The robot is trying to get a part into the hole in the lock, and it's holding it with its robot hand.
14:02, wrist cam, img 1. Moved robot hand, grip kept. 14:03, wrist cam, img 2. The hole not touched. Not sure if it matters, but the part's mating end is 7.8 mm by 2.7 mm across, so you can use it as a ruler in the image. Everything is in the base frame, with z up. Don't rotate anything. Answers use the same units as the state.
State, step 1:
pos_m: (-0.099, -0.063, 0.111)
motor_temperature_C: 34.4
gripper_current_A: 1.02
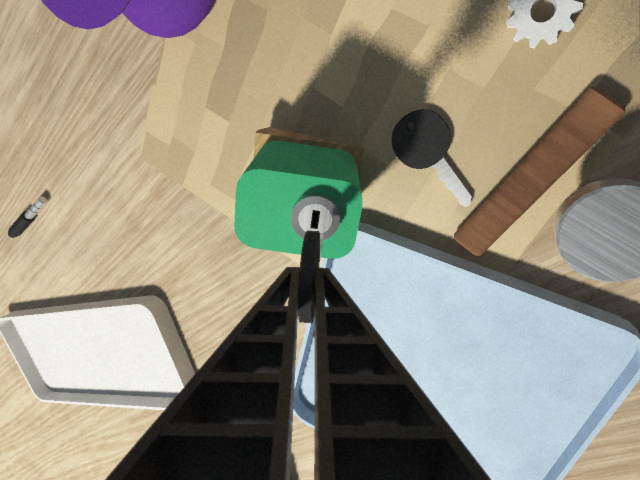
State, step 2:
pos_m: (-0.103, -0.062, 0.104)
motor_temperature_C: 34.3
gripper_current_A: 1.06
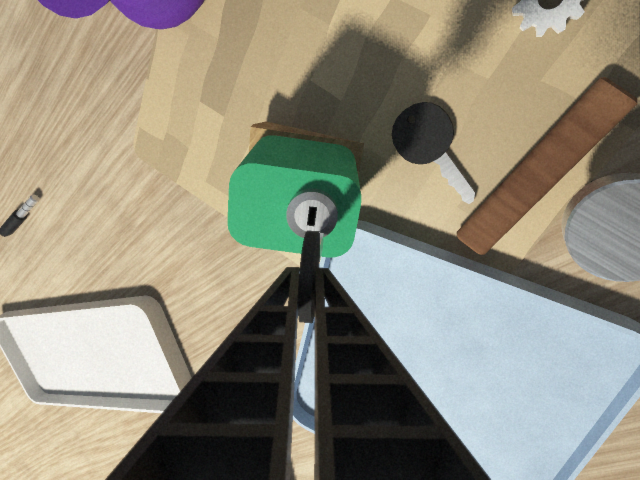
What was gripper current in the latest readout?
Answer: 1.06 A

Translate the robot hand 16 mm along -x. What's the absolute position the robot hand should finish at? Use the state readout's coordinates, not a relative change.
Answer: (-0.119, -0.062, 0.104)
